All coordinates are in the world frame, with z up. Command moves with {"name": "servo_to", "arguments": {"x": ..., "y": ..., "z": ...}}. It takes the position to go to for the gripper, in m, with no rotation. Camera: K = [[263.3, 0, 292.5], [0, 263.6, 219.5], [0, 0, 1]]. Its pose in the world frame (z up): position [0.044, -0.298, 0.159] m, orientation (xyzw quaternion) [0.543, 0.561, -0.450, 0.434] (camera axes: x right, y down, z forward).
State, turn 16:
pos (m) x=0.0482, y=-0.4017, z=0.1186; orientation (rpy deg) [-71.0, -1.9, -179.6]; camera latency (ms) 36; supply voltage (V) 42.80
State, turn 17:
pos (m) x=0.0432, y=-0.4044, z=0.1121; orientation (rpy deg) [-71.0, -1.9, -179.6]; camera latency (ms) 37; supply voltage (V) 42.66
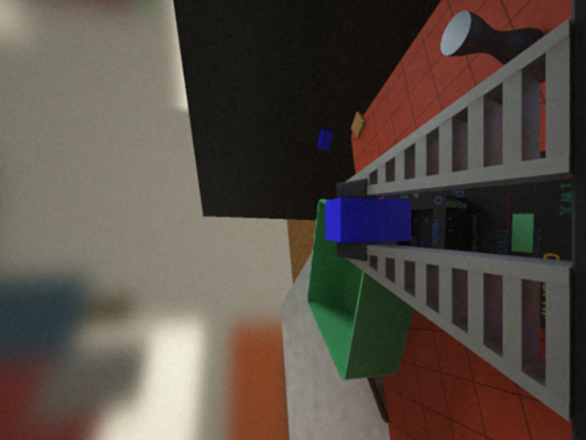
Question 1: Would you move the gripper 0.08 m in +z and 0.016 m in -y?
{"name": "servo_to", "arguments": {"x": 0.0432, "y": -0.4204, "z": 0.1921}}

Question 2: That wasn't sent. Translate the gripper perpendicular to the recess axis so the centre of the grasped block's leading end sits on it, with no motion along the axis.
{"name": "servo_to", "arguments": {"x": 0.0474, "y": -0.4215, "z": 0.1177}}

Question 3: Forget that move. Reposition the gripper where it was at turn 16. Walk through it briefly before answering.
Now at x=0.0432, y=-0.4044, z=0.1121
Move by x=0.0050, y=0.0027, z=0.0065
x: 0.0432 + 0.0050 = 0.0482
y: -0.4044 + 0.0027 = -0.4017
z: 0.1121 + 0.0065 = 0.1186
Answer: {"name": "servo_to", "arguments": {"x": 0.0482, "y": -0.4017, "z": 0.1186}}
